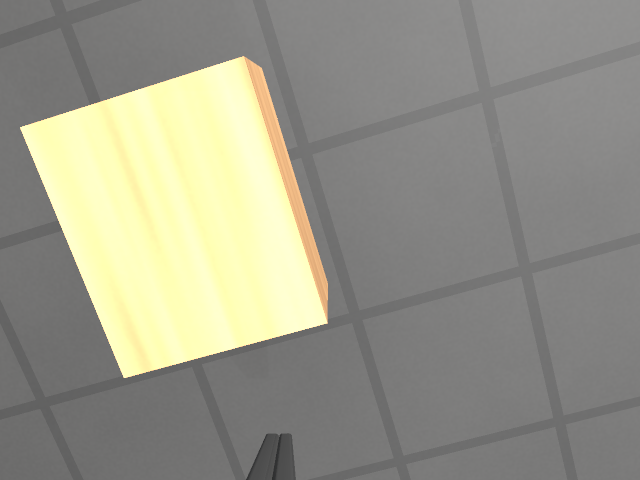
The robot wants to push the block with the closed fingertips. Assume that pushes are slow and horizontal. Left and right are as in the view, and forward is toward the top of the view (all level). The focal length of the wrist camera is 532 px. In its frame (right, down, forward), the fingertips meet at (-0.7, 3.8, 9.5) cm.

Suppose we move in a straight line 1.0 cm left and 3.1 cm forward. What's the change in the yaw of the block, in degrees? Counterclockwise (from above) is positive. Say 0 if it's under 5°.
0

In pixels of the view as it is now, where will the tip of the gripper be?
(215, 285)

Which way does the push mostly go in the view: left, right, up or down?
up

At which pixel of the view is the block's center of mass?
(195, 216)

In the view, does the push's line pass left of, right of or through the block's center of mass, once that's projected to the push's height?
Through it
